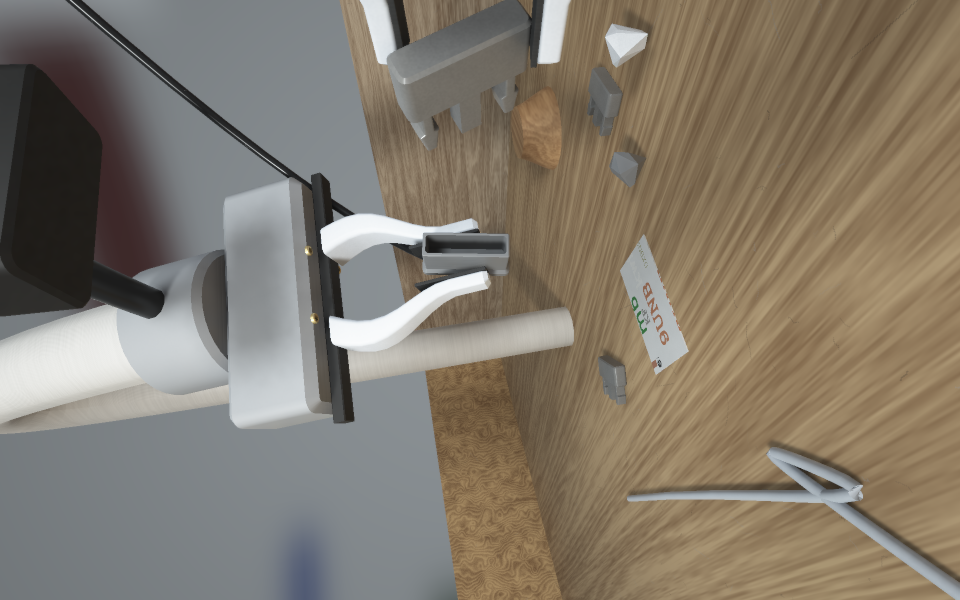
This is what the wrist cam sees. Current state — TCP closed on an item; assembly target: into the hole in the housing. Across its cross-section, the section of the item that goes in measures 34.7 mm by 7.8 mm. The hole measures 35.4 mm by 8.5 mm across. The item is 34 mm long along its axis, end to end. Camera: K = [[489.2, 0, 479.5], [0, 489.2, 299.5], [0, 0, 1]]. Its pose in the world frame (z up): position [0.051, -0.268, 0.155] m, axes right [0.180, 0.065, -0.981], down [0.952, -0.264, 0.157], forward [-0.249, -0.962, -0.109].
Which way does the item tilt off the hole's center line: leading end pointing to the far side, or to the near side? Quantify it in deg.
0.5° to the near side
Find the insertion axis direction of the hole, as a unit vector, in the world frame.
[0.00, -1.00, -0.04]
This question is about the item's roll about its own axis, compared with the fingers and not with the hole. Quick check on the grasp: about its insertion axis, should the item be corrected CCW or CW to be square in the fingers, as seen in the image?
CW
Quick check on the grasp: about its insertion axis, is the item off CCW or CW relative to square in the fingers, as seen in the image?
CCW
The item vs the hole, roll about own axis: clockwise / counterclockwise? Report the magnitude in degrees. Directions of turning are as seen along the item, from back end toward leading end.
29.3° counterclockwise
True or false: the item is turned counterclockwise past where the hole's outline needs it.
True
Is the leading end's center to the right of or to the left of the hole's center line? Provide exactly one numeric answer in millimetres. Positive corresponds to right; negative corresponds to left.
0.5
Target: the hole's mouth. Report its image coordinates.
[465, 244]
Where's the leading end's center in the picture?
[466, 120]
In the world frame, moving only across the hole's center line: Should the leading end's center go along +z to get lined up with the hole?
Yes
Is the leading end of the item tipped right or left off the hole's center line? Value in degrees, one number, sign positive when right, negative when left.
2.4
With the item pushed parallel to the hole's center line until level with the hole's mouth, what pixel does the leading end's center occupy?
[466, 206]
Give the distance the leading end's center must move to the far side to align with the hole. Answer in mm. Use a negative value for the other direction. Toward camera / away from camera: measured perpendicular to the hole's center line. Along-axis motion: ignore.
-17.8
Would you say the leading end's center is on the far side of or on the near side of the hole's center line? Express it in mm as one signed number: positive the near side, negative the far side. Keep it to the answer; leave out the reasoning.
-17.8
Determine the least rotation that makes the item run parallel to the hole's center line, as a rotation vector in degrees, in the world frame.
[-2, 0, -1]
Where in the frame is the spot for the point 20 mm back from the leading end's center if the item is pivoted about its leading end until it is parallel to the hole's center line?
[465, 77]
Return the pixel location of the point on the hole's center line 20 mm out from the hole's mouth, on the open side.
[465, 225]
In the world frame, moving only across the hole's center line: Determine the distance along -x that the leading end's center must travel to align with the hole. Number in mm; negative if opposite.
-17.5
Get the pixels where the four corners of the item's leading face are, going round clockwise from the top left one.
[417, 132], [502, 91], [514, 109], [428, 151]
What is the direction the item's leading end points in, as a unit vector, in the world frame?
[0.01, -1.00, -0.08]
